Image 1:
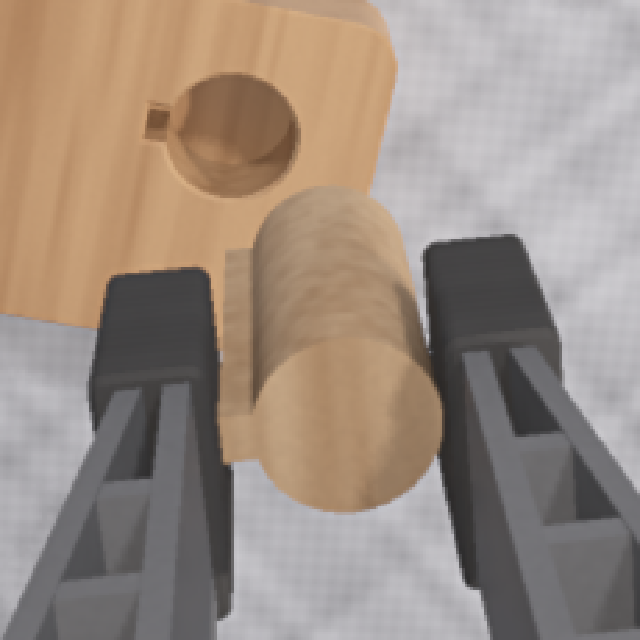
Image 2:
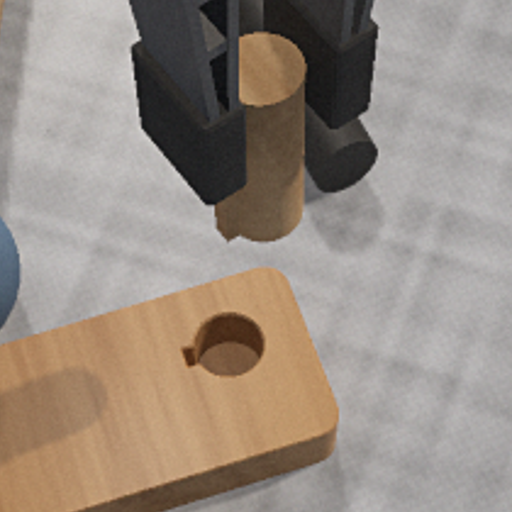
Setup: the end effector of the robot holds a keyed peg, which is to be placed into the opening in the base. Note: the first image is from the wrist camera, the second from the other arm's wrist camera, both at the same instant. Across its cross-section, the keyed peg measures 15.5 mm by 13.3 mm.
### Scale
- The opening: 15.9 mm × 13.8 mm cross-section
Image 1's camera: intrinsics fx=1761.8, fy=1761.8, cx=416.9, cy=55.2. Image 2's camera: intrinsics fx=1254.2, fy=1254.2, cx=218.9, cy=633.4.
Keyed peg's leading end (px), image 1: [328, 258]
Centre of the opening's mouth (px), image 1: [231, 138]
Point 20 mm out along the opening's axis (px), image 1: [229, 208]
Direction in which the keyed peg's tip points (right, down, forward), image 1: [-0.09, -0.26, 0.96]
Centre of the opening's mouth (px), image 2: [228, 344]
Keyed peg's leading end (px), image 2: [264, 209]
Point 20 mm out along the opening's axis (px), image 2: [225, 287]
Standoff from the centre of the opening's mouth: 35.1 mm
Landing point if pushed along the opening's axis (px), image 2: [263, 320]
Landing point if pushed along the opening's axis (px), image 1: [313, 127]

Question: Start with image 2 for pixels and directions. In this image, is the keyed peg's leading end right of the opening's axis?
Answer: Yes

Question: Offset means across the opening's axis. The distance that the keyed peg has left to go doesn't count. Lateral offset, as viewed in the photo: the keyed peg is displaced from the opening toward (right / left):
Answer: Right

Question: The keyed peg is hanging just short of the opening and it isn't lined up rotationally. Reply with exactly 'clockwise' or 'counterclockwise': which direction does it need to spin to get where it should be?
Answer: clockwise

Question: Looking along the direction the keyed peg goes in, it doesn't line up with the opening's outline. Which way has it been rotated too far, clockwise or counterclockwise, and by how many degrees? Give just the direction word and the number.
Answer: counterclockwise 17.1

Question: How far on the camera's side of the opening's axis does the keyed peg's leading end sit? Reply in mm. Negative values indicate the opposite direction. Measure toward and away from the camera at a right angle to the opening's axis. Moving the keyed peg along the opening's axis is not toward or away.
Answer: -5.2

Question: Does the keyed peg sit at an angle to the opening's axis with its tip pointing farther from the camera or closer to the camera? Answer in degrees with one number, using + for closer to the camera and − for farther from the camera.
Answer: 1.5
